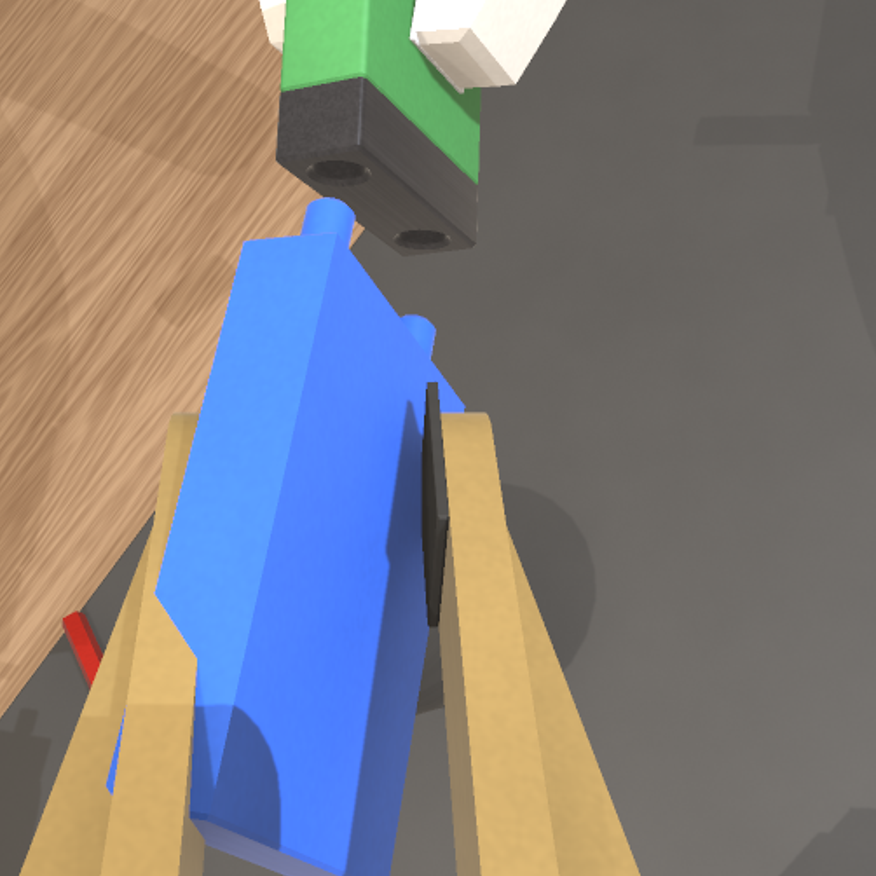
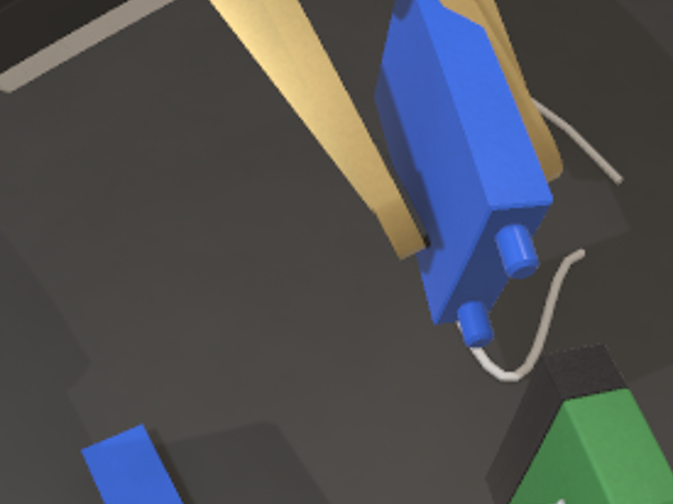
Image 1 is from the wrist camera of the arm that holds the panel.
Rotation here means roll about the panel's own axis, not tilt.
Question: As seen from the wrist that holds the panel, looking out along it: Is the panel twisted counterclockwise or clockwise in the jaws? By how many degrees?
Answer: counterclockwise, 25°
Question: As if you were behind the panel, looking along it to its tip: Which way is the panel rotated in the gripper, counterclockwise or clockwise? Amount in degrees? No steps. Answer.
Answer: counterclockwise, 25°
